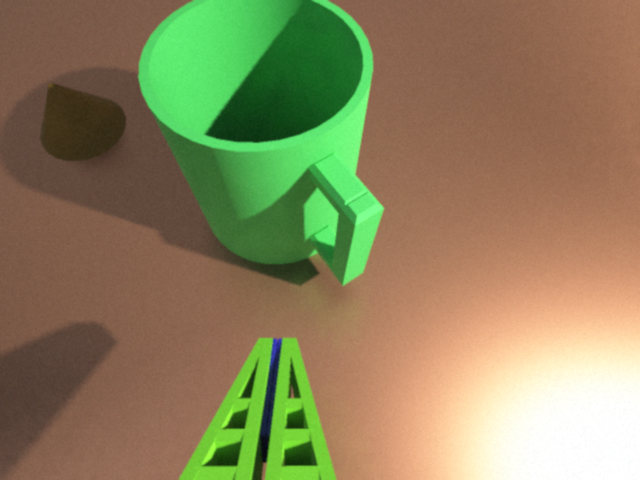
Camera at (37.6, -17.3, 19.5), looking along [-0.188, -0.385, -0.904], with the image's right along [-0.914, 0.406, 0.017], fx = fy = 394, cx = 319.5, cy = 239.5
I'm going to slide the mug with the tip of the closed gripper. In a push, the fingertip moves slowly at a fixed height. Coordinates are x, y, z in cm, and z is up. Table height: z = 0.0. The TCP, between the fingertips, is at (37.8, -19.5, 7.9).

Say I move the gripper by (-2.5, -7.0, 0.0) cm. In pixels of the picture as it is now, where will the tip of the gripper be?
(271, 145)

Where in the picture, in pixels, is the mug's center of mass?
(278, 161)

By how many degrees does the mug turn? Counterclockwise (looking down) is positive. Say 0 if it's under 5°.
0
